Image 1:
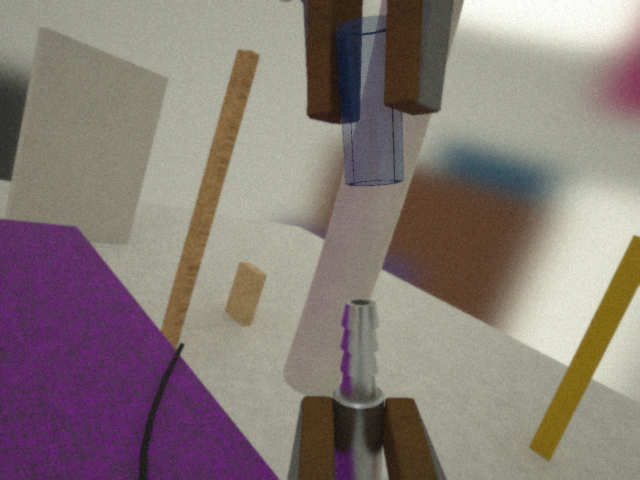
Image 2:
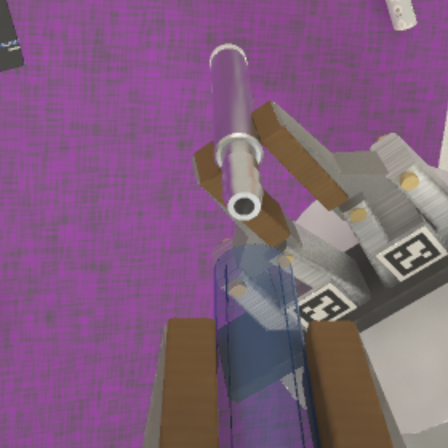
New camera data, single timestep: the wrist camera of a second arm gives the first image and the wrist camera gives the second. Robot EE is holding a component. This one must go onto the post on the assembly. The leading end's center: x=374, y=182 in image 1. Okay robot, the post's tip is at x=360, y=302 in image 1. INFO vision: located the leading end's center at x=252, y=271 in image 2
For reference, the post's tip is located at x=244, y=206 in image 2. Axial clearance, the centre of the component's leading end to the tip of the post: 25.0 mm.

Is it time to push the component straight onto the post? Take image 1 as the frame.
No. Tilt the component's tail end 4 deg right and 6 deg away from the camera, pivoting on its leading end. Move the component 2 mm left and 4 mm towards the camera. Then push it straight on.
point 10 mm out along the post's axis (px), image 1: x=361, y=255
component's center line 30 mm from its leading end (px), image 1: x=367, y=28
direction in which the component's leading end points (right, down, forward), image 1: [0.07, 0.97, 0.23]
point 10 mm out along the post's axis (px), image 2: x=247, y=237
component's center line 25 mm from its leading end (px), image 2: x=266, y=430
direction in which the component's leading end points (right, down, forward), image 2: [0.02, -0.48, 0.88]
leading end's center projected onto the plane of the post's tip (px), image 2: x=242, y=185
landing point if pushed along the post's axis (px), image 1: x=371, y=297
